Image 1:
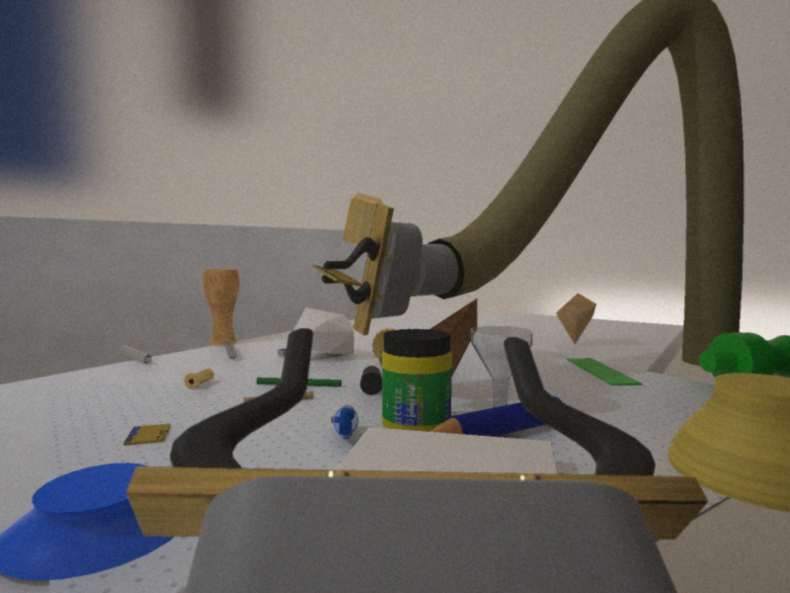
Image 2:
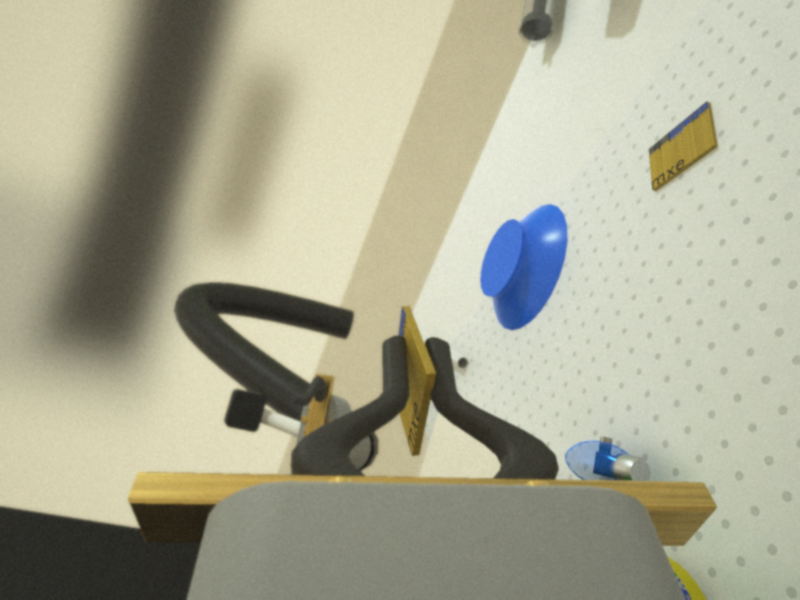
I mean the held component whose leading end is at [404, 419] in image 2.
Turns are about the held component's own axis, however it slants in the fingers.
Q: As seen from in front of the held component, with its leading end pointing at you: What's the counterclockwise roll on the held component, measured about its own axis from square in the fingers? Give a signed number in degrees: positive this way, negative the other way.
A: -11.5

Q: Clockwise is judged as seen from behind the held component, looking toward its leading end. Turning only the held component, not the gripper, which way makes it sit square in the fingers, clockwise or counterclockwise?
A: Clockwise
